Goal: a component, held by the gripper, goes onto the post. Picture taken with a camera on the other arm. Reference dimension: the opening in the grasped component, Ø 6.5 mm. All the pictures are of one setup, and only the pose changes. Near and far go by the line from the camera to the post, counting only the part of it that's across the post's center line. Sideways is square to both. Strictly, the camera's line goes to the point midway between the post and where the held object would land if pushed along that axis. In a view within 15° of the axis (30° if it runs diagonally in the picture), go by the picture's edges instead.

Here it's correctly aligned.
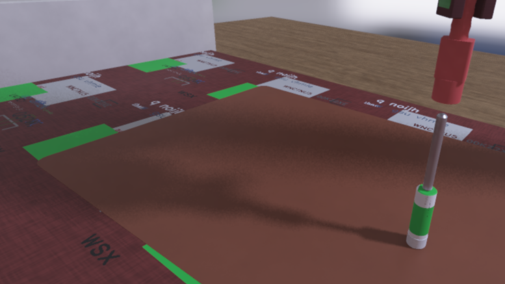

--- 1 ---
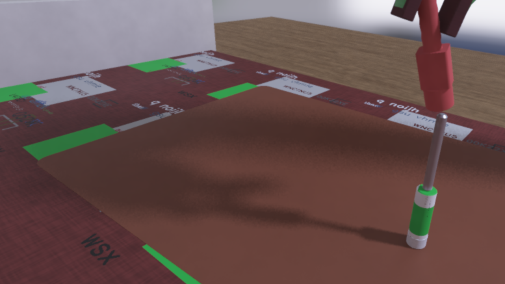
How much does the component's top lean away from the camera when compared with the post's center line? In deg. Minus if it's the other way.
-11.3

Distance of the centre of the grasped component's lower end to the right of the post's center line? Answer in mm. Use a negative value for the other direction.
-2.5

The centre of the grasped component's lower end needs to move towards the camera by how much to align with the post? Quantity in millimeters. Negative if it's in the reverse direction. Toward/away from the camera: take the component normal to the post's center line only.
0.7

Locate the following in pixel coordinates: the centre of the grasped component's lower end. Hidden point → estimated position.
(439, 104)

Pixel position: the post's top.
(442, 114)

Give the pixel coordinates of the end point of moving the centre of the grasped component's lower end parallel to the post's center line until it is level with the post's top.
(438, 113)

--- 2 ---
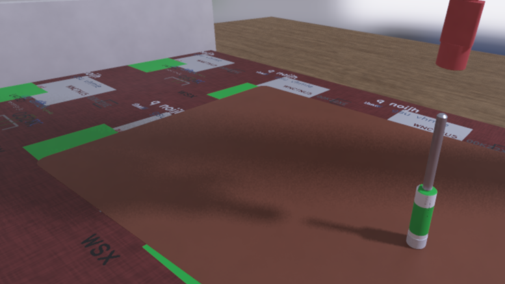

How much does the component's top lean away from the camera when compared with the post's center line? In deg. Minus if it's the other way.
-2.8

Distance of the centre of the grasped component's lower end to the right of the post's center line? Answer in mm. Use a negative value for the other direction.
-1.1

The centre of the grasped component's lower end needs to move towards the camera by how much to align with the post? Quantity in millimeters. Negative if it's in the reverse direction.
-0.8

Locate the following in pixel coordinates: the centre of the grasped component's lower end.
(450, 65)

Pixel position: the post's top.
(442, 114)

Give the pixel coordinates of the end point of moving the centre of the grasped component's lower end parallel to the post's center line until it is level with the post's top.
(440, 114)

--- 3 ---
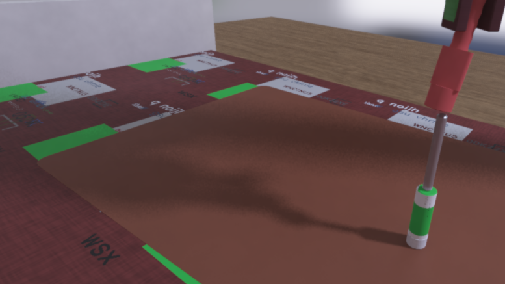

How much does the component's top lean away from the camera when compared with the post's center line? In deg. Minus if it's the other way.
11.7

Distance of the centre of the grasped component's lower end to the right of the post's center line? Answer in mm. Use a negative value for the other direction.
-3.3

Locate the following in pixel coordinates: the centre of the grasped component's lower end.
(437, 108)

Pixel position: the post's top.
(442, 114)

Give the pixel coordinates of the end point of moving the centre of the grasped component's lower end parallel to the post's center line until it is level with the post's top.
(436, 113)

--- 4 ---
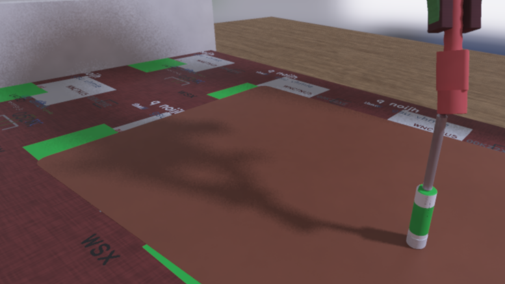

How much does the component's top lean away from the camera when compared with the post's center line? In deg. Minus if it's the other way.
17.0

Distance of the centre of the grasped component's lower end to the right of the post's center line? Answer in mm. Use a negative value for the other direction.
4.8

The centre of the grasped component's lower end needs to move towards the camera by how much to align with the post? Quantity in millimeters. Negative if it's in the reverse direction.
-3.7

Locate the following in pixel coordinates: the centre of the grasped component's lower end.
(451, 113)

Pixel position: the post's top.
(442, 114)

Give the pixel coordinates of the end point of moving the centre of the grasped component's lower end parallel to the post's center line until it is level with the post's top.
(450, 118)
